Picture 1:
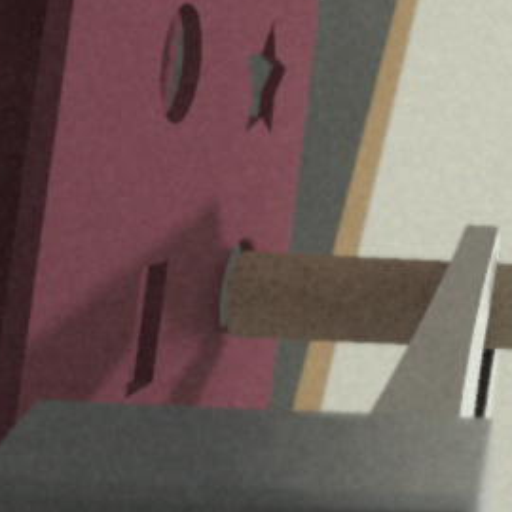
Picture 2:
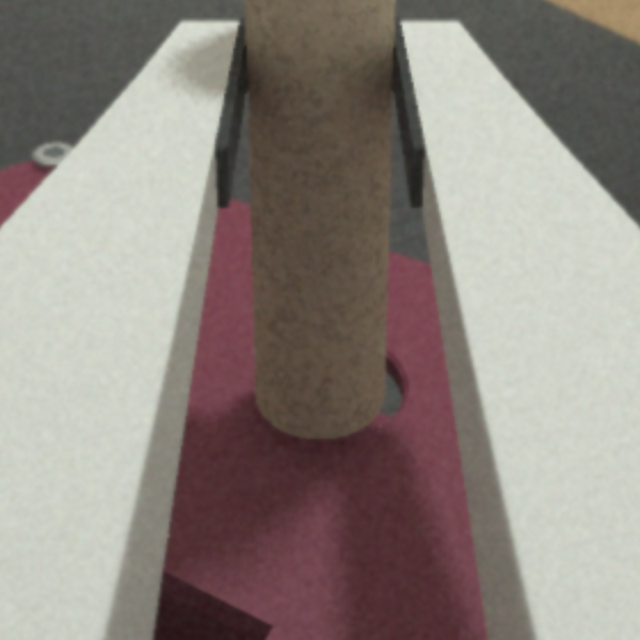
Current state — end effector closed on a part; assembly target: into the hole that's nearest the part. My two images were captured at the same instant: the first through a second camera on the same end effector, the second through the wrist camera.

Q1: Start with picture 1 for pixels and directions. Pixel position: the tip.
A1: (242, 294)
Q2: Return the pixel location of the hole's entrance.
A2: (239, 285)
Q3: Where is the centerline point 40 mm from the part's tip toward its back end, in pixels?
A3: (484, 304)
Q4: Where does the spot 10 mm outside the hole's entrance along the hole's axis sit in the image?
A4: (298, 291)
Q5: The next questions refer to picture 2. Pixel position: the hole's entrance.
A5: (334, 379)
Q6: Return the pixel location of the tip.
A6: (319, 390)
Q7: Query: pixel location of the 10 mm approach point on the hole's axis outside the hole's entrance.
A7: (341, 305)
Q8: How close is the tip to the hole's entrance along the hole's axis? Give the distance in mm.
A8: 2 mm
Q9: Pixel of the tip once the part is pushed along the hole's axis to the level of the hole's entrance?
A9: (318, 407)
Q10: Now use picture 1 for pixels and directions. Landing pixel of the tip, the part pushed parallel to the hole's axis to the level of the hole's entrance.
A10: (228, 292)
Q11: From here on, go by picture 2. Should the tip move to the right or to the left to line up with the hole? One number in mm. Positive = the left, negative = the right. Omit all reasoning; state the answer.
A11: -2
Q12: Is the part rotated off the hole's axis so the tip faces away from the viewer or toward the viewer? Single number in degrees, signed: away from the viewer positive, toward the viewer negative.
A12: 1
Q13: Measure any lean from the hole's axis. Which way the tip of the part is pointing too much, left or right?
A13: It points too much to the right.
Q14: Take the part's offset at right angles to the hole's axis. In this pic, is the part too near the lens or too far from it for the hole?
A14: Too near
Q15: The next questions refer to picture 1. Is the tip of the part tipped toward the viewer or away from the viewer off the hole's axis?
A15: Away
